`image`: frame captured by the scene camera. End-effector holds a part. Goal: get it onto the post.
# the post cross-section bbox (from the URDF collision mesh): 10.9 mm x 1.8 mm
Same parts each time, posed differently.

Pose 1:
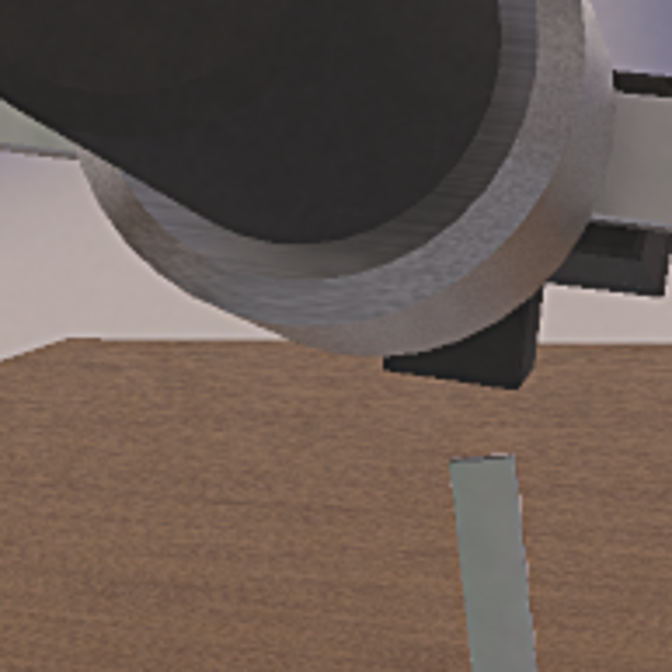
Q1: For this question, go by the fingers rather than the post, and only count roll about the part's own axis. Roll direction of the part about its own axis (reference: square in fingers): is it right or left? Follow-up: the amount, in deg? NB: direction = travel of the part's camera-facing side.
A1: Left, 3°
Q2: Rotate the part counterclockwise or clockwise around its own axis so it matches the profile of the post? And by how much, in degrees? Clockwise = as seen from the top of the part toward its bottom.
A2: Counterclockwise, 3°
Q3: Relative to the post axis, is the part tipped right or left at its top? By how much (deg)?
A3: Right, 12°
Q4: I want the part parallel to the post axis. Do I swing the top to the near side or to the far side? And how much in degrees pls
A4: Far side, 7°

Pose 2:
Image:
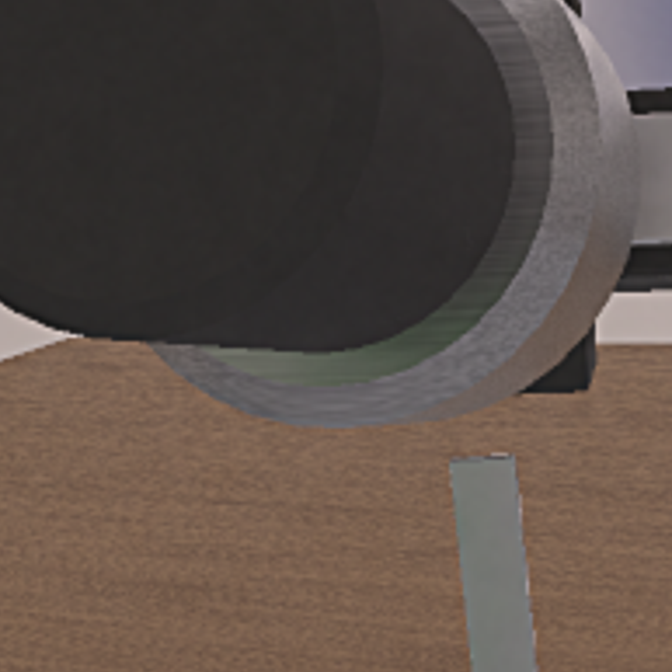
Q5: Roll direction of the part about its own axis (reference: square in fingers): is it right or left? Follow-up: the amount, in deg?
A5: 0°
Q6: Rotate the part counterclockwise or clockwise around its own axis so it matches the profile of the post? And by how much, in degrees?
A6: Clockwise, 1°
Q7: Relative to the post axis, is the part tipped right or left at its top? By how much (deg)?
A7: Right, 2°
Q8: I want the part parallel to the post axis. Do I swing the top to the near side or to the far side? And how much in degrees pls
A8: Far side, 9°

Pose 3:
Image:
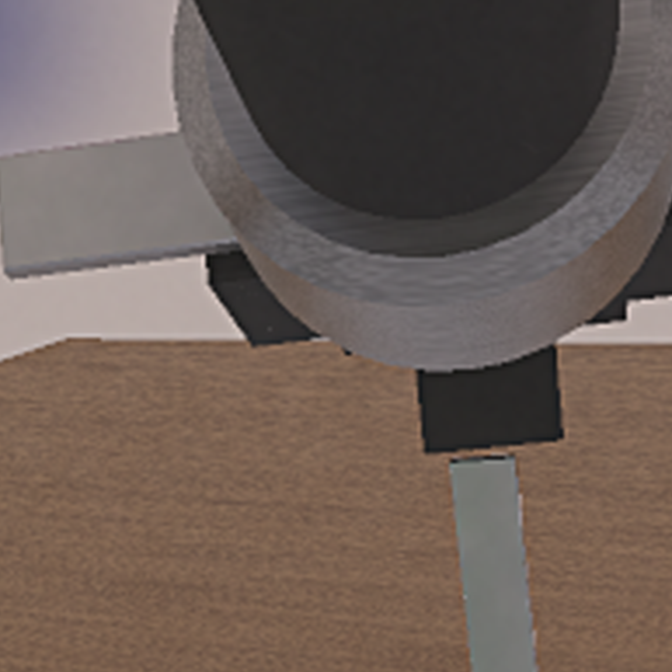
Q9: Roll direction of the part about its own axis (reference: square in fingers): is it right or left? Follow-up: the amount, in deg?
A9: 0°
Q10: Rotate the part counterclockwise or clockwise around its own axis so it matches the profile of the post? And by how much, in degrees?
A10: Clockwise, 10°
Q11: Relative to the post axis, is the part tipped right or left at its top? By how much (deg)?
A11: Right, 1°
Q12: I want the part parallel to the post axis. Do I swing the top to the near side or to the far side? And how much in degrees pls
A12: 0°

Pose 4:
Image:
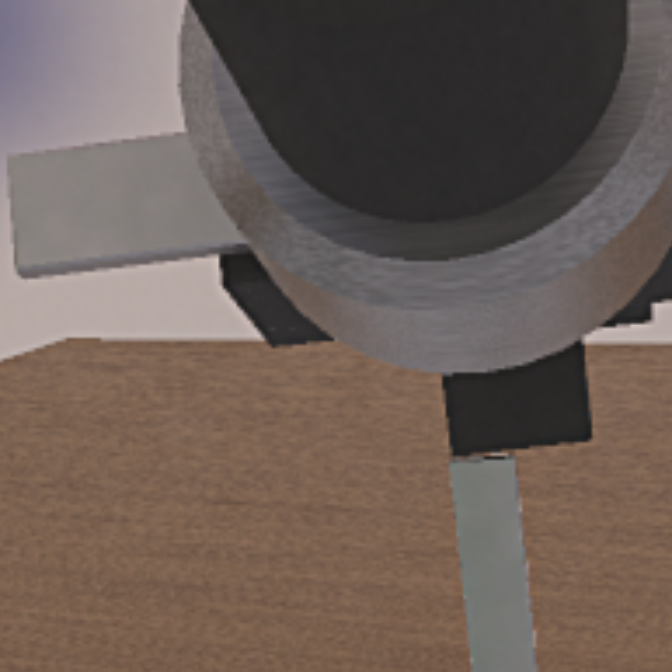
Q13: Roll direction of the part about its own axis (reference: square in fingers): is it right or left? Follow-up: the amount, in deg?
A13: 0°
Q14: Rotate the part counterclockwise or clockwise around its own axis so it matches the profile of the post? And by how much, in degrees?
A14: Clockwise, 8°
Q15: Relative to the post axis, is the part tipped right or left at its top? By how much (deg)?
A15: Left, 1°
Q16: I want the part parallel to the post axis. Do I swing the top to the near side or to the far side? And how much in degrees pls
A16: 0°

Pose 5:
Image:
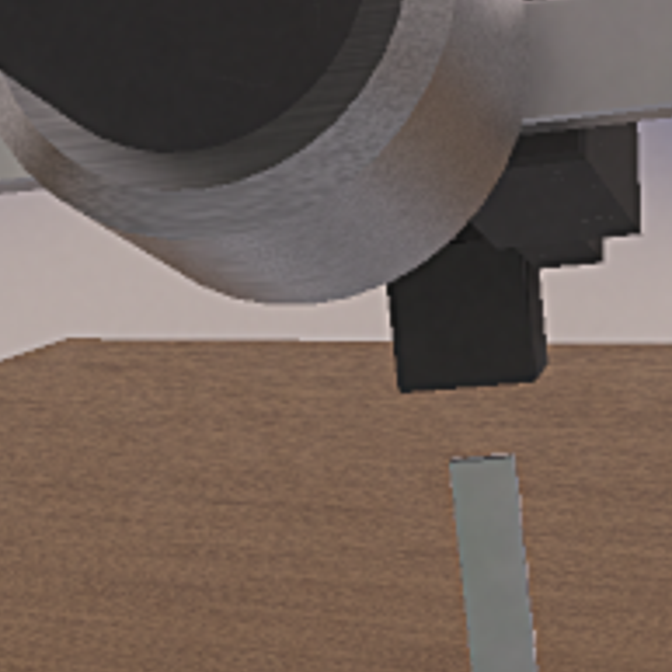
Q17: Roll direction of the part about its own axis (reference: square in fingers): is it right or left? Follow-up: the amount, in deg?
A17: 0°
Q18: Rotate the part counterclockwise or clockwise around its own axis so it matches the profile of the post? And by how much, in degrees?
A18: 0°
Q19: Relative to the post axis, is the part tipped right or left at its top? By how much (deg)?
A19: 0°
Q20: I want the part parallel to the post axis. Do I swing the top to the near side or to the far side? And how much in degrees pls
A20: 0°

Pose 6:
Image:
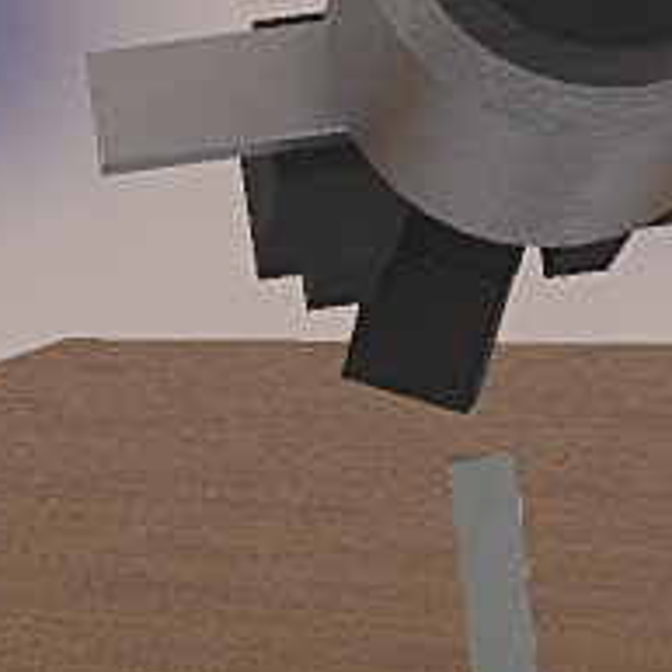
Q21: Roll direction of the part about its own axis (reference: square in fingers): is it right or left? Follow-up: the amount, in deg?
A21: Left, 21°
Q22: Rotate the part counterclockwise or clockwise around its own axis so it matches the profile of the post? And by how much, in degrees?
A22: Clockwise, 1°
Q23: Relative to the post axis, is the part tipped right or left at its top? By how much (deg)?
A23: Right, 21°
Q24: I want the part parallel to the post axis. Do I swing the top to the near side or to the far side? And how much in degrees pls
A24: Far side, 5°

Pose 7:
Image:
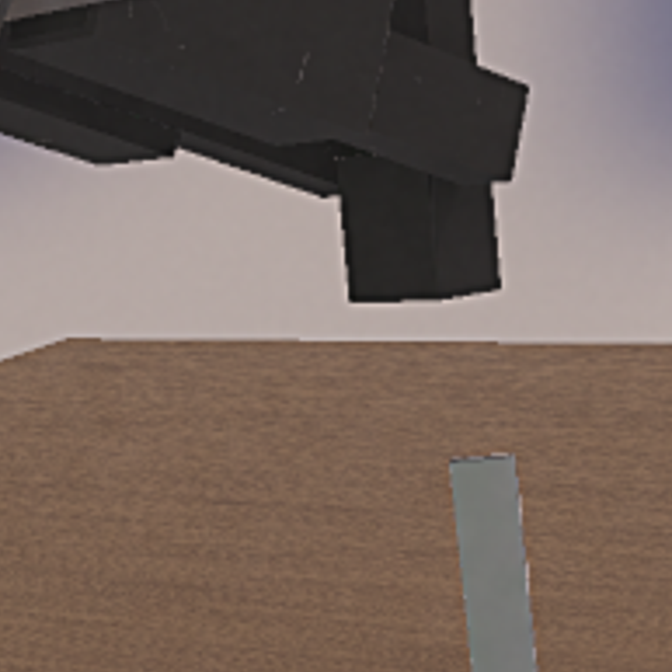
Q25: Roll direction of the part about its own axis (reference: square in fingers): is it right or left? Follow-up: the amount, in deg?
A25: 0°
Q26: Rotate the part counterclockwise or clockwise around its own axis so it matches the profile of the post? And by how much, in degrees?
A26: Counterclockwise, 37°
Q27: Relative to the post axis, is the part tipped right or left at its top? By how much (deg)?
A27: Right, 1°
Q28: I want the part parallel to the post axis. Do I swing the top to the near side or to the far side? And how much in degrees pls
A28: Near side, 6°

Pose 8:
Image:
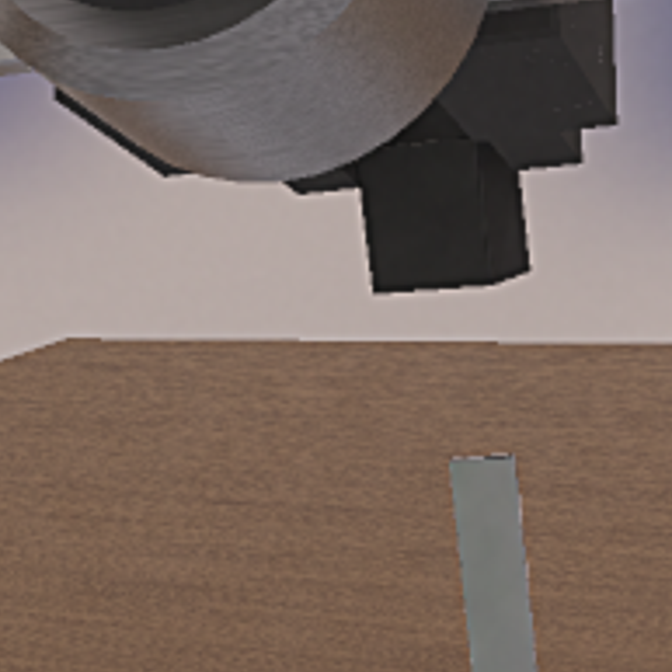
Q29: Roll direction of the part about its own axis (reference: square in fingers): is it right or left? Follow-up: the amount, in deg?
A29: Left, 18°
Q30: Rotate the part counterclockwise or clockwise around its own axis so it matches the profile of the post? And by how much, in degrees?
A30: Counterclockwise, 18°
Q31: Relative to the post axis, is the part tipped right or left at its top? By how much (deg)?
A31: Left, 1°
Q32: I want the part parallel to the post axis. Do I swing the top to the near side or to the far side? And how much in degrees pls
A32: Near side, 3°
